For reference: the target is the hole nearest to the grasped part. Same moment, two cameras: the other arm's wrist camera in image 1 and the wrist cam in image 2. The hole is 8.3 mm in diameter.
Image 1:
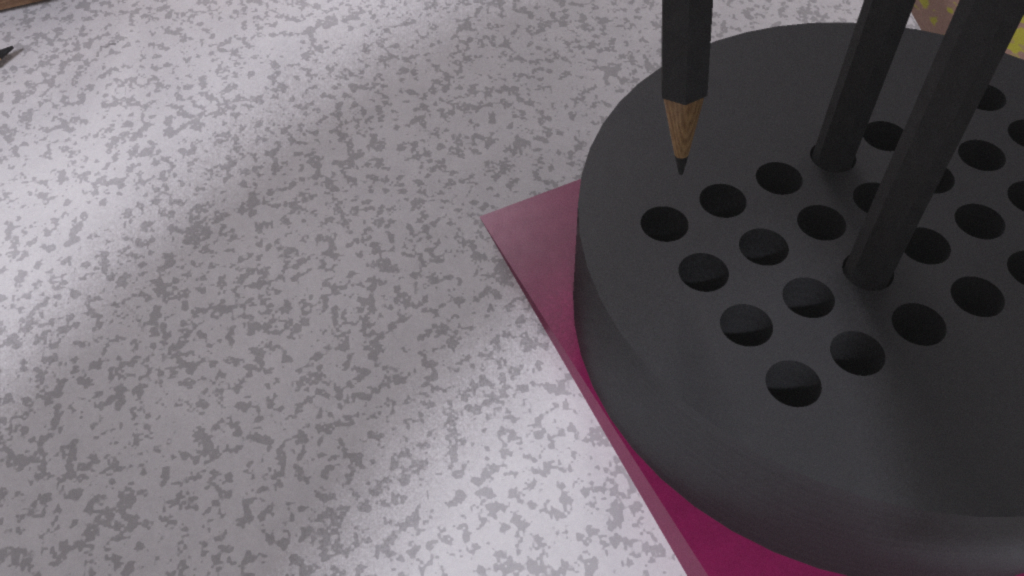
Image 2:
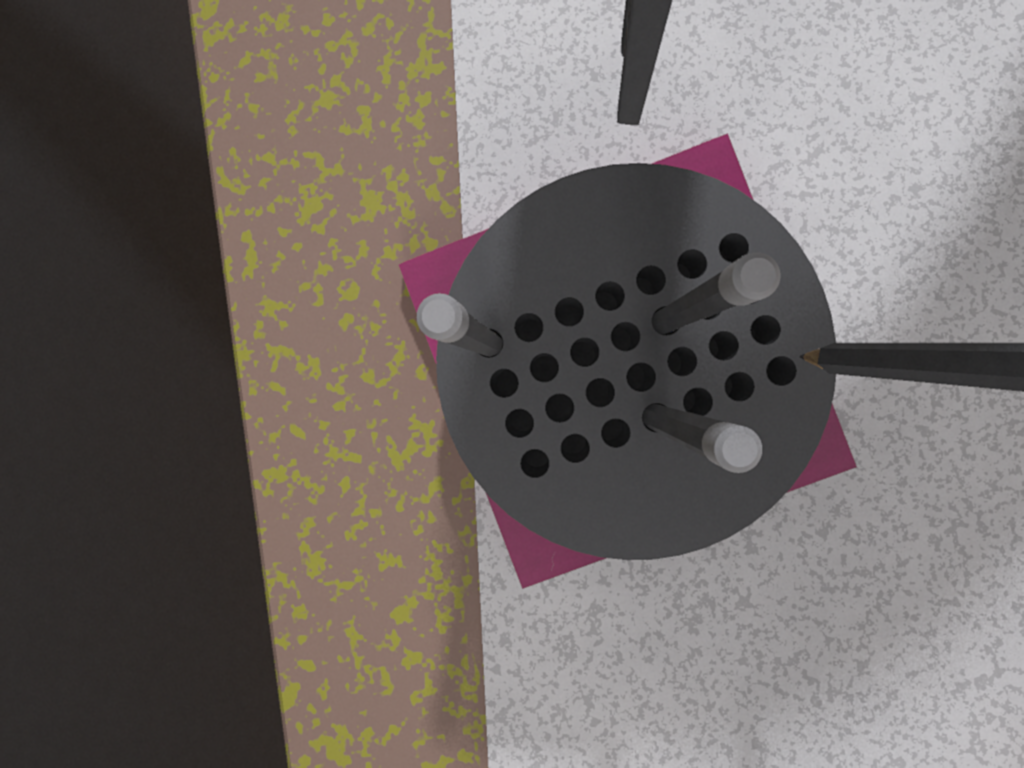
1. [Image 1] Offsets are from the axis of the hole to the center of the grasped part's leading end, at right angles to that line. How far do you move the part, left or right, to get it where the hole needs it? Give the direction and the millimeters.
1.2 mm left

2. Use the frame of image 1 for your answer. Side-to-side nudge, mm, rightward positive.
-1.2 mm

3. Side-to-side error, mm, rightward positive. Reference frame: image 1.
1.2 mm

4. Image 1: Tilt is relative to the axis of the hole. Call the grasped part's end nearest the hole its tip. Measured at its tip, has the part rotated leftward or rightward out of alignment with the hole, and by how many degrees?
Rightward, 6°

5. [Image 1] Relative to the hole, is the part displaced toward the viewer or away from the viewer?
Toward the viewer

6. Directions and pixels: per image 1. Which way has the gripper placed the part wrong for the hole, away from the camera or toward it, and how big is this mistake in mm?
Toward the camera, 3.2 mm.
